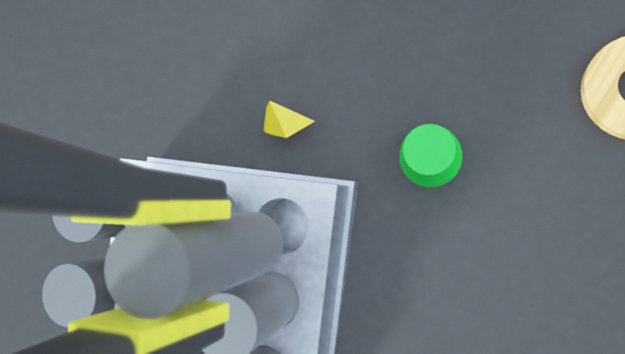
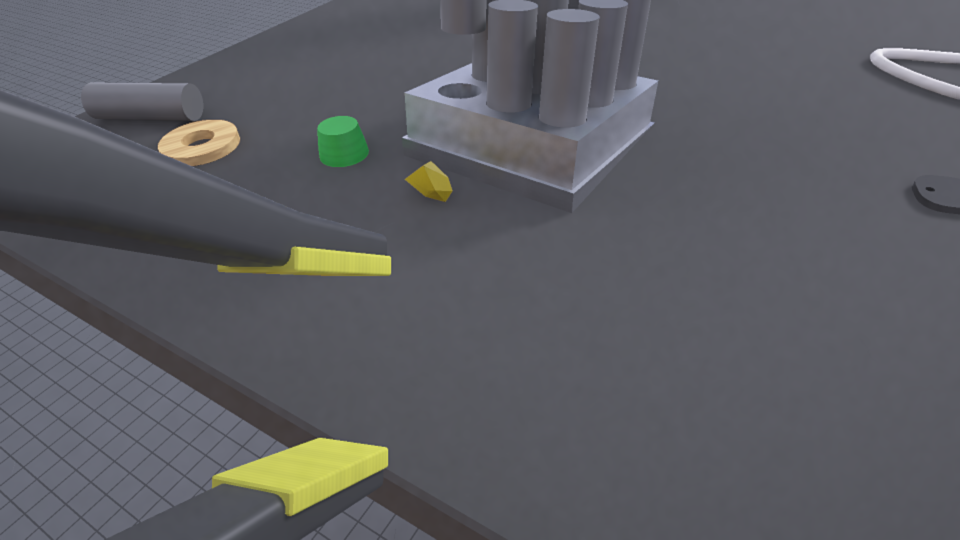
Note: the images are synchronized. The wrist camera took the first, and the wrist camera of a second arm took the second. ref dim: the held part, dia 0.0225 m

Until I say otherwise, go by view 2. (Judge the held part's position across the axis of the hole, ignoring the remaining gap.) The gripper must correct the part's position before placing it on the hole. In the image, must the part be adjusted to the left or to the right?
To the left
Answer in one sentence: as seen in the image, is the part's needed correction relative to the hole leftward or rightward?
Its needed correction is leftward.
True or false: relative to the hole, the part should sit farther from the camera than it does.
False
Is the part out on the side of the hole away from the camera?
Yes
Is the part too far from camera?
Yes
